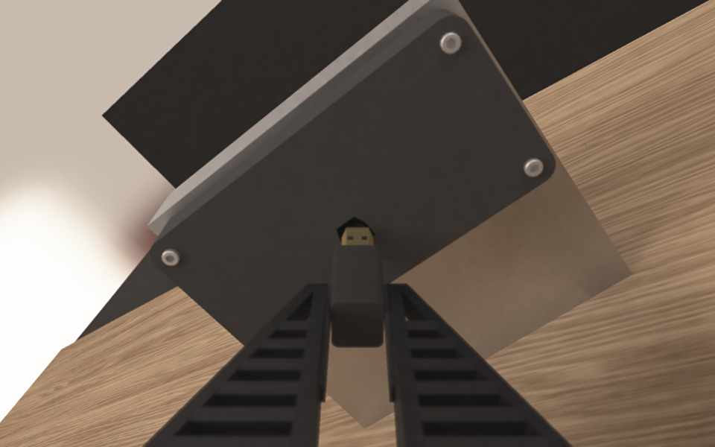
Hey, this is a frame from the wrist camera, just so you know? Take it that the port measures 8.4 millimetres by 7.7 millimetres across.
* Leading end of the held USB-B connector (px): (357, 239)
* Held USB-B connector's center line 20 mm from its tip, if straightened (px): (359, 281)
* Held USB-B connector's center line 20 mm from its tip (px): (357, 283)
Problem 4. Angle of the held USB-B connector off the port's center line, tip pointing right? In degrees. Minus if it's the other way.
1
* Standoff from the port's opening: 2 mm
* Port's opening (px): (354, 233)
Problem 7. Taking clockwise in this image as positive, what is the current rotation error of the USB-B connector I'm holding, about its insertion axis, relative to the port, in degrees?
+38°
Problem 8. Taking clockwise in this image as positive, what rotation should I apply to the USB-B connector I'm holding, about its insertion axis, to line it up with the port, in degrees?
-38°
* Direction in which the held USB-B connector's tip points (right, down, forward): [0.00, -0.47, 0.88]
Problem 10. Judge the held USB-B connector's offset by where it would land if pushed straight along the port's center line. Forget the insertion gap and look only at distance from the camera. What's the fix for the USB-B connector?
Move it toward the camera.
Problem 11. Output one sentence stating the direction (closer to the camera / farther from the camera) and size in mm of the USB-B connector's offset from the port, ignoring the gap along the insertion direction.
The USB-B connector is 1 mm farther from the camera.
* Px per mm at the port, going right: 3.8
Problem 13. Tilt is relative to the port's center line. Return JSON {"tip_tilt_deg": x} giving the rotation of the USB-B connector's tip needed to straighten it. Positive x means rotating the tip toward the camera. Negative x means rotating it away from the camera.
{"tip_tilt_deg": -2}
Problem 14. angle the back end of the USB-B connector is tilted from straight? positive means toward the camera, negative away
-2°
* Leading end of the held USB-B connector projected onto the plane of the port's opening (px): (357, 236)
